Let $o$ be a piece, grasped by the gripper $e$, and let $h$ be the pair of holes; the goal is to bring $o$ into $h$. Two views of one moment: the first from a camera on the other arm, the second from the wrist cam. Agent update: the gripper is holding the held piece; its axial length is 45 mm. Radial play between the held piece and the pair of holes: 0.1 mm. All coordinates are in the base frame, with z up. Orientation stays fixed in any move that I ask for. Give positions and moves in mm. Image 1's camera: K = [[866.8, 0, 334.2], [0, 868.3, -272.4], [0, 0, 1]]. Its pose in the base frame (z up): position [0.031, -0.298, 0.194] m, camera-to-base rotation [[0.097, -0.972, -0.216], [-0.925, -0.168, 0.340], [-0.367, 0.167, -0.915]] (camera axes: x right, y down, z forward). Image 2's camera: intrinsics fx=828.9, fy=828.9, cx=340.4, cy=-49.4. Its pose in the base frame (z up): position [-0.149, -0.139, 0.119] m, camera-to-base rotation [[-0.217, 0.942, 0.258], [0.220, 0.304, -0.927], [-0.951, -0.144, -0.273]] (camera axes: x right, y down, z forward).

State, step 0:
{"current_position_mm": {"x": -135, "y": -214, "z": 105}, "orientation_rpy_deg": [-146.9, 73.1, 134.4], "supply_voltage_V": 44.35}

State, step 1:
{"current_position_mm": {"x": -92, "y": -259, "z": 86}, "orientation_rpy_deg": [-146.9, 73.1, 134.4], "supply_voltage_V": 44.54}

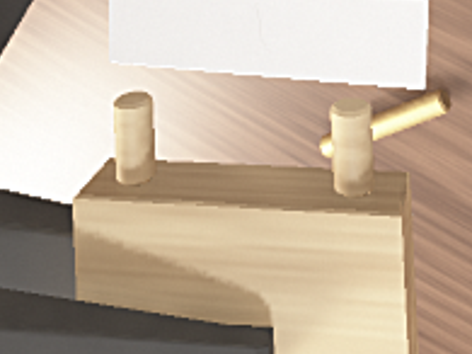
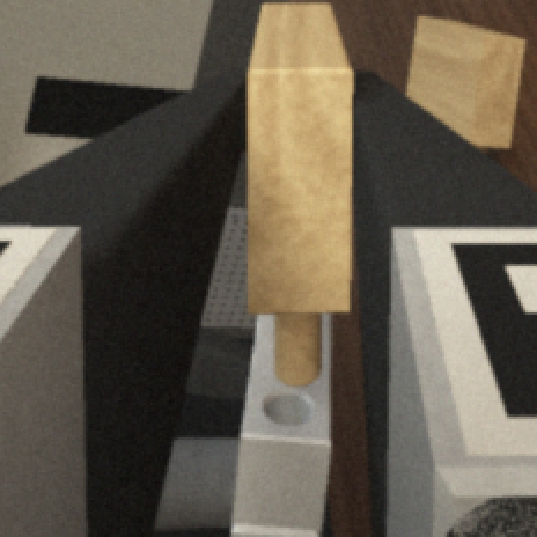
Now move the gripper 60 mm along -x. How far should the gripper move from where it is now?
{"x": -60, "y": 0, "z": 0}
